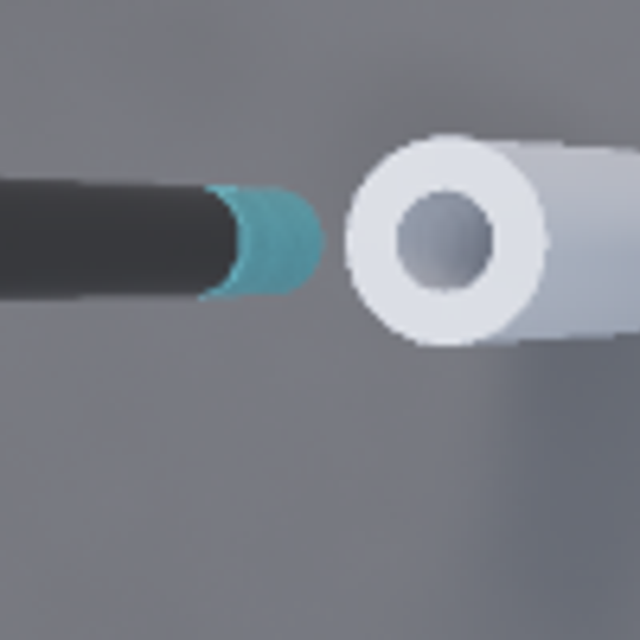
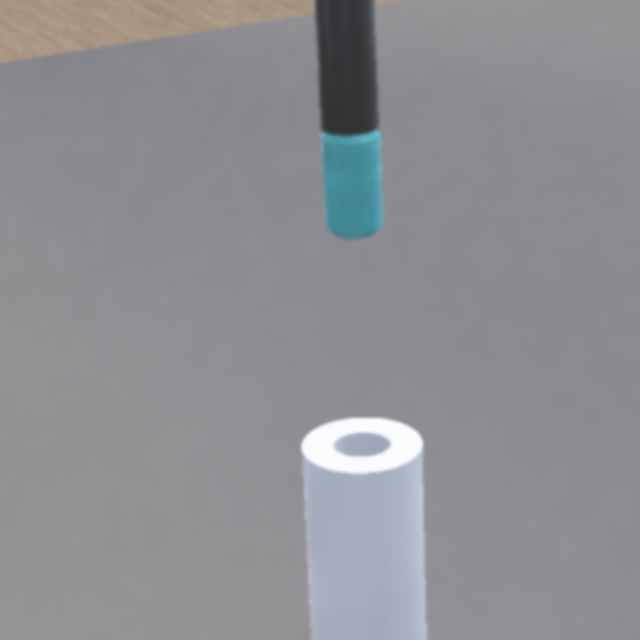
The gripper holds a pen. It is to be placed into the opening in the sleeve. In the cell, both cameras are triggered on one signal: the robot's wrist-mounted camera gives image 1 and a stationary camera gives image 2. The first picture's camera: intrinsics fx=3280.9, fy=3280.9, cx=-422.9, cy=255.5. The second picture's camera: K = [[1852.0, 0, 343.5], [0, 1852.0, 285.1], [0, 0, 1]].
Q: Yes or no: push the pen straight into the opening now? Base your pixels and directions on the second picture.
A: Yes. It's lined up and straight, so guide it straight in.
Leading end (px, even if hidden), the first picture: (279, 242)
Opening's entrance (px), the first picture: (444, 241)
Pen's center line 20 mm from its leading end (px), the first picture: (142, 240)
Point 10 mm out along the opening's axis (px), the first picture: (391, 241)
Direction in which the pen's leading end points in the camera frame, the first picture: [0.60, 0.00, 0.80]
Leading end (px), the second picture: (354, 232)
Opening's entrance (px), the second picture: (362, 444)
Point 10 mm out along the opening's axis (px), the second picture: (359, 373)
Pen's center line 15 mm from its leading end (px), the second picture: (349, 115)
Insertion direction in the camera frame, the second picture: [0.04, 0.93, 0.37]
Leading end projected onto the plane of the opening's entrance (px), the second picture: (362, 444)
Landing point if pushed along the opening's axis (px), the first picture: (444, 242)
